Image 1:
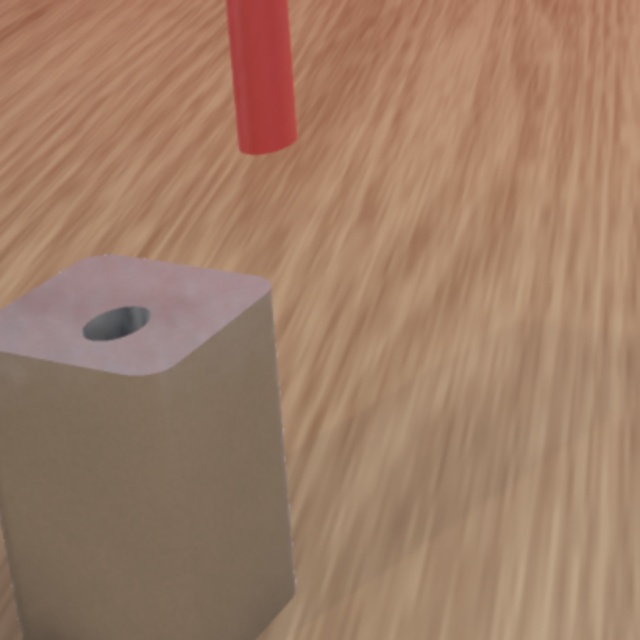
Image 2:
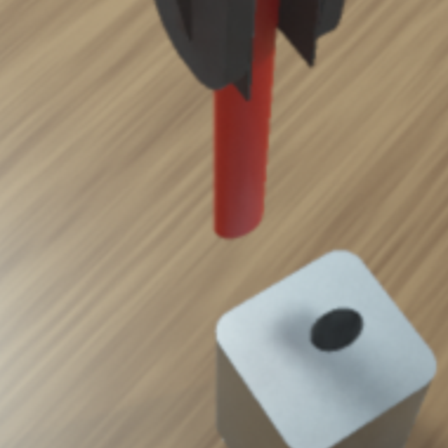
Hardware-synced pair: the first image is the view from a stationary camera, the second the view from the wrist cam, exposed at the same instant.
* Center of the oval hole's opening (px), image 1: (116, 323)
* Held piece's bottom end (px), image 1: (268, 142)
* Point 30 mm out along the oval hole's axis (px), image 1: (86, 101)
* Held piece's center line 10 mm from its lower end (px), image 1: (261, 62)
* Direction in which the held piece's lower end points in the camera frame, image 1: [0.05, 0.88, 0.47]
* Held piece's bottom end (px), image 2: (238, 219)
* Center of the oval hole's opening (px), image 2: (336, 329)
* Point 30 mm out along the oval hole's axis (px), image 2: (352, 257)
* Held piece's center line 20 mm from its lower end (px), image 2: (240, 161)
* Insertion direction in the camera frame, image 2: [-0.02, 0.55, 0.84]
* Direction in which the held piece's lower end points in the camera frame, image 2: [-0.02, 0.55, 0.84]
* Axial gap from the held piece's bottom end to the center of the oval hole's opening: 23.4 mm
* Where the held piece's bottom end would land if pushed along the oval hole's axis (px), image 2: (236, 277)
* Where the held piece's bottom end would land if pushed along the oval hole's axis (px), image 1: (281, 313)

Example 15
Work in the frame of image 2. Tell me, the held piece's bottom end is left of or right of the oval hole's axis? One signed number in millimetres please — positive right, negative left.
-20.3

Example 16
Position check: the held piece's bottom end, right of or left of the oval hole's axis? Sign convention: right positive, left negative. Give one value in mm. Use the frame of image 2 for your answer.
-20.3

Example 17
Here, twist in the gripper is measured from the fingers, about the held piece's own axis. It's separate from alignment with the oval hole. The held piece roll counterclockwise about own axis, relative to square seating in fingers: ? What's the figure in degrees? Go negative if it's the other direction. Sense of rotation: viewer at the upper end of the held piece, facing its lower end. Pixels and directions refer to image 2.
2

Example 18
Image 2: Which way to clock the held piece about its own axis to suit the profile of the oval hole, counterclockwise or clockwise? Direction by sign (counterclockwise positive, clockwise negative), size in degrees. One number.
-2

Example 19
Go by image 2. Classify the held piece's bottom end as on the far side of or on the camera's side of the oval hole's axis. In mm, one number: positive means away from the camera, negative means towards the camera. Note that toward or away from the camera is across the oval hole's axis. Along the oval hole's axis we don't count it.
8.0

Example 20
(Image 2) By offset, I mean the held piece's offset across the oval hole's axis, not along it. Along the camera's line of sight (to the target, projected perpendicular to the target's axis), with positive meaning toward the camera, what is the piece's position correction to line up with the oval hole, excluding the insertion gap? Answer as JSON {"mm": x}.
{"mm": 8.0}
